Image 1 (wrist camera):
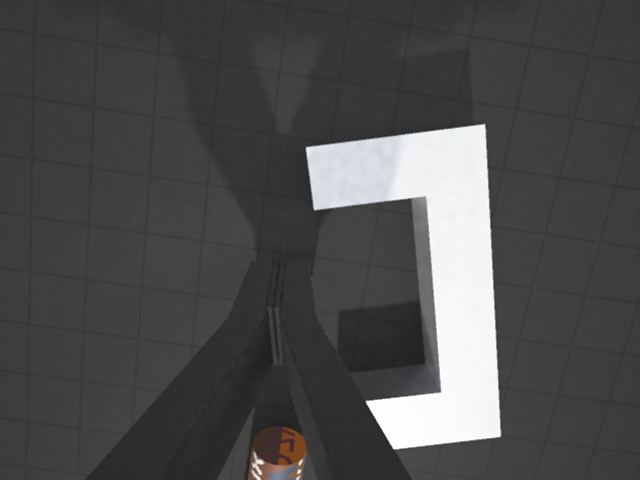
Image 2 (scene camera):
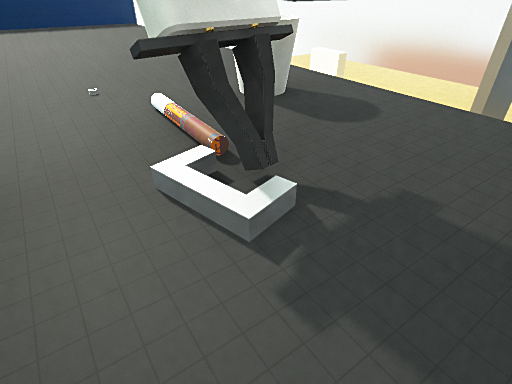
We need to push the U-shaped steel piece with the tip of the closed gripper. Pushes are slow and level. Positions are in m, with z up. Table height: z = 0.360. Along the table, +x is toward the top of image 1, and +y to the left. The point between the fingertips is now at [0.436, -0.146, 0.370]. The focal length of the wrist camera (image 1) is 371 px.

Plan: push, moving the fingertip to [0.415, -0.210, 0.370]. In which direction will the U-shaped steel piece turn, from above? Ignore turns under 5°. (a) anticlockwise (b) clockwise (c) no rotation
a
